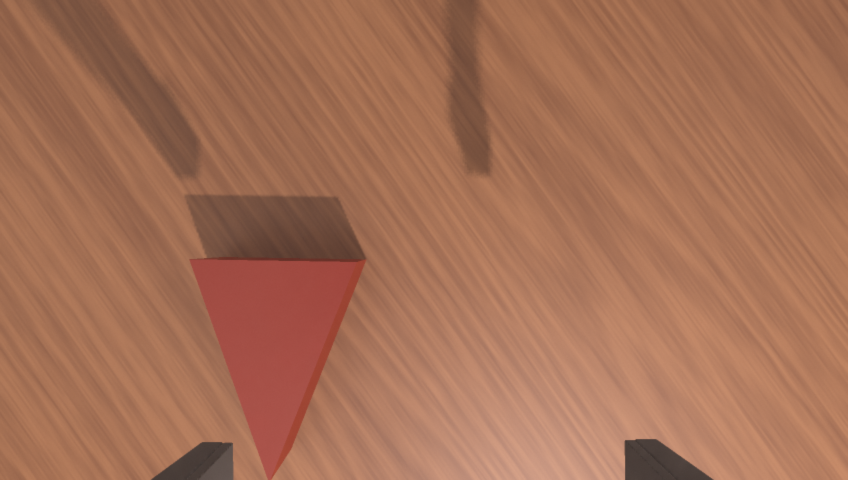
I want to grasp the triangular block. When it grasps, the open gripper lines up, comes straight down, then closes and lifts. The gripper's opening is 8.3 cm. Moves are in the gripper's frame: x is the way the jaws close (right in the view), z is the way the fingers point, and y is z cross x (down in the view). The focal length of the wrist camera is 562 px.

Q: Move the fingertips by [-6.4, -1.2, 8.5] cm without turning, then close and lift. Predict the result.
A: It's held firmly, and lifts cleanly.
